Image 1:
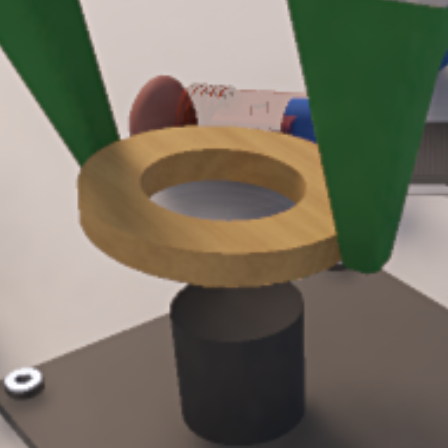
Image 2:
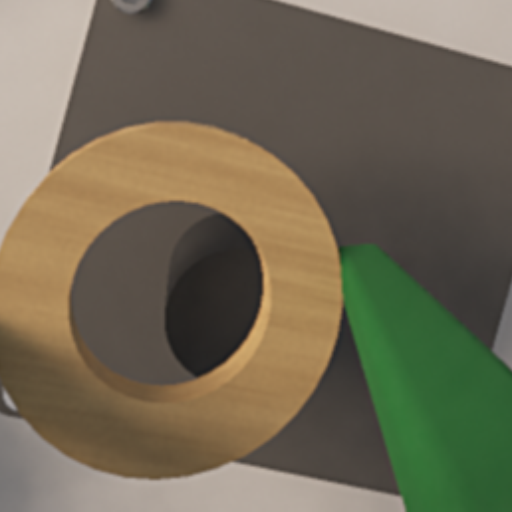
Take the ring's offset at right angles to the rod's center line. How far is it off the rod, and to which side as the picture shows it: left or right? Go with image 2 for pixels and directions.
9.1 mm to the left

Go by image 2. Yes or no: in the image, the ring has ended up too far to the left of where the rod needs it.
Yes

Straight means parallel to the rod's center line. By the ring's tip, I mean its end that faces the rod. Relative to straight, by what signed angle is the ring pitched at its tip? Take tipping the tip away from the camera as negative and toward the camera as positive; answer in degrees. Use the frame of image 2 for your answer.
-4°

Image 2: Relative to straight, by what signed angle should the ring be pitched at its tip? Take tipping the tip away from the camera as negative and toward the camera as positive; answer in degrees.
+4°

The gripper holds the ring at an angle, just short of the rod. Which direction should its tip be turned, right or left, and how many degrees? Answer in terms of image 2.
Right, 5 degrees

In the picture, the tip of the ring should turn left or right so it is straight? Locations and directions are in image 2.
right

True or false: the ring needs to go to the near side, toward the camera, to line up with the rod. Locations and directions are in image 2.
False

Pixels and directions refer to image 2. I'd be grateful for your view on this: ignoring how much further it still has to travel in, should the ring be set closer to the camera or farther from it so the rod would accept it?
farther

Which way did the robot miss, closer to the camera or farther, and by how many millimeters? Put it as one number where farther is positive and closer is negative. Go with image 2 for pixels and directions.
-8.5 mm
